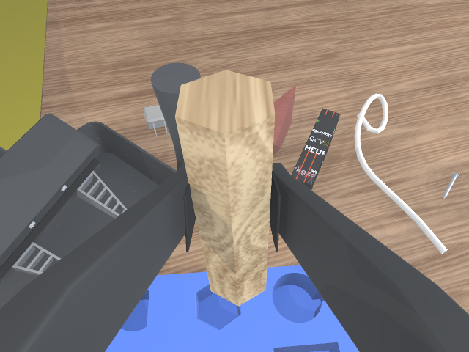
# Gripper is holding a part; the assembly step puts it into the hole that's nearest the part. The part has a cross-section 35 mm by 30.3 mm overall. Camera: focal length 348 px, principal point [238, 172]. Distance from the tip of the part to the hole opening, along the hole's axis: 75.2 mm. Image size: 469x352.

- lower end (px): [238, 275]
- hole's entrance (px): [217, 302]
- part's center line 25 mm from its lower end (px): [236, 252]
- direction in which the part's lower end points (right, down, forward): [0.04, 0.69, 0.72]
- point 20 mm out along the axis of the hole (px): [217, 293]
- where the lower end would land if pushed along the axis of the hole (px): [235, 313]

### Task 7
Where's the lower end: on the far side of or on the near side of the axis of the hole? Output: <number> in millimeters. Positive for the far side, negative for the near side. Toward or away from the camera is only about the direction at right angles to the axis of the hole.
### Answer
-8.3

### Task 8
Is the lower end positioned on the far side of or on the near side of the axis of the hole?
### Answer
near side

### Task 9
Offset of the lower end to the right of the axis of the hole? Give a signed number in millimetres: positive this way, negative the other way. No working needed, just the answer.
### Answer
13.4

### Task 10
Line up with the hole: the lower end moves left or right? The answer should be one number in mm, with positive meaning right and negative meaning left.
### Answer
-13.4

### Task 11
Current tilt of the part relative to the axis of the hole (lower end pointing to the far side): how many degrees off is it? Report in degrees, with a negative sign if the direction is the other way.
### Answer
-6

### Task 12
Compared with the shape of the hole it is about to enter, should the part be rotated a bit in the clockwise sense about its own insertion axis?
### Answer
No

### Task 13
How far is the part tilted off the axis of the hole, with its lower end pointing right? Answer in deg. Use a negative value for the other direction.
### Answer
3
